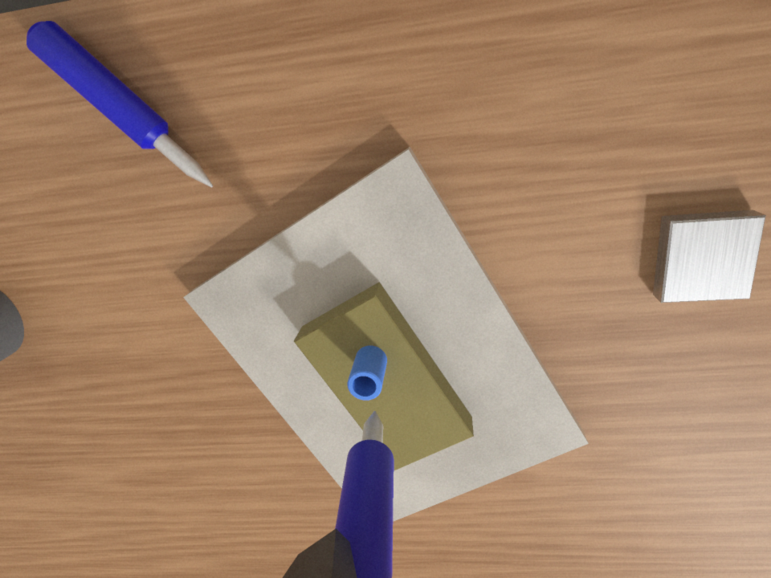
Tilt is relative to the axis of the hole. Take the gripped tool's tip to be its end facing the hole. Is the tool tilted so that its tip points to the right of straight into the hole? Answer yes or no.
no
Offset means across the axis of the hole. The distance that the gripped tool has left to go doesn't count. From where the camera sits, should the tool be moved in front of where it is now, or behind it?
in front
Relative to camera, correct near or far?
Near
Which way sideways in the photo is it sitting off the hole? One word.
right
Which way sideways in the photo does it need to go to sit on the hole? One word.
left
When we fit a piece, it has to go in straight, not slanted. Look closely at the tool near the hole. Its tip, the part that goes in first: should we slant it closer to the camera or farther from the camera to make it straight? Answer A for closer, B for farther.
A
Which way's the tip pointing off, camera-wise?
Away from the camera.
